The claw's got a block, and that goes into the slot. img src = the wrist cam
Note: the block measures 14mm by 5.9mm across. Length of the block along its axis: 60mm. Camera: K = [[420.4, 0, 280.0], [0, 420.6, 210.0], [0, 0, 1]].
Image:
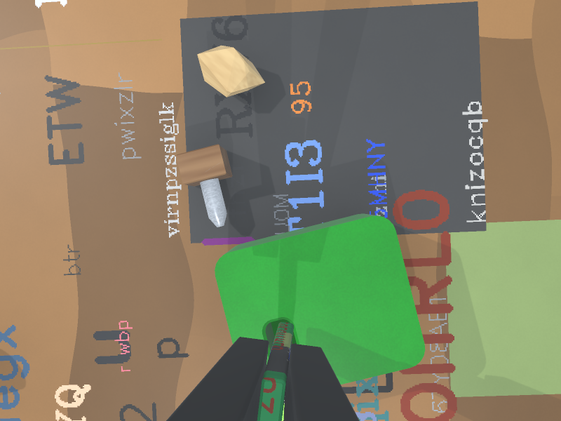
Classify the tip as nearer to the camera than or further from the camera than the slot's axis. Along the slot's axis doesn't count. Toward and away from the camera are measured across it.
nearer
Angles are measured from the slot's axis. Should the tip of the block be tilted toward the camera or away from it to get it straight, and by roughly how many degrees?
Toward the camera, 2°
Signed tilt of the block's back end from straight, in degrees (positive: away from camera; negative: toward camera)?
-2°
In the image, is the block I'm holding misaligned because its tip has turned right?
Yes
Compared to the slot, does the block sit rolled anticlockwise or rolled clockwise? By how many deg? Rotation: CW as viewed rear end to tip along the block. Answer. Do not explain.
21° clockwise
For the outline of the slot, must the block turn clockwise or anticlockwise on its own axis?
anticlockwise
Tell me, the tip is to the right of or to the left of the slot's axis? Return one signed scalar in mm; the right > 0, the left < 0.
+1
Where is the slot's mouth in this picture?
(282, 344)
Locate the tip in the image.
(284, 340)
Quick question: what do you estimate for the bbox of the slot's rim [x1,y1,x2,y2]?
[265, 320, 299, 368]
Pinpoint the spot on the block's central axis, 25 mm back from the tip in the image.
(280, 361)
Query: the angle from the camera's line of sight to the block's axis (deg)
16
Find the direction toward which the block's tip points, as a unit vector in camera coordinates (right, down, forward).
[0.07, 0.03, 1.00]
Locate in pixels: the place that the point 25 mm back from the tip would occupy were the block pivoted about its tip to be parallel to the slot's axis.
(283, 365)
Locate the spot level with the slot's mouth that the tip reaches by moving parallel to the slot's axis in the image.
(285, 332)
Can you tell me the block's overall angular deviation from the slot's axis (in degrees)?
3
